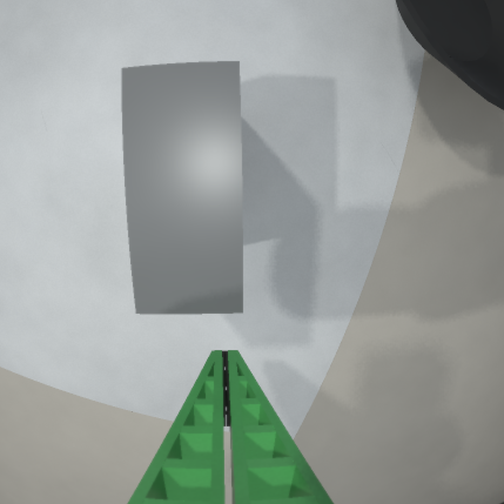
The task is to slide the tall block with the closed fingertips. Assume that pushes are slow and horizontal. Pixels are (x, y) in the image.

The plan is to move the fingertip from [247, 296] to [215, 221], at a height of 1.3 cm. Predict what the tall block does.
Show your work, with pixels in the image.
In the image, it goes mostly up.
The center of mass is at [193, 182]. Projected to the push's height, it's at [196, 179].
The push's line passes through the center of mass.
Pushing up, through the center of mass, slides it with almost no turn.
Answer: It slides along with almost no turn.
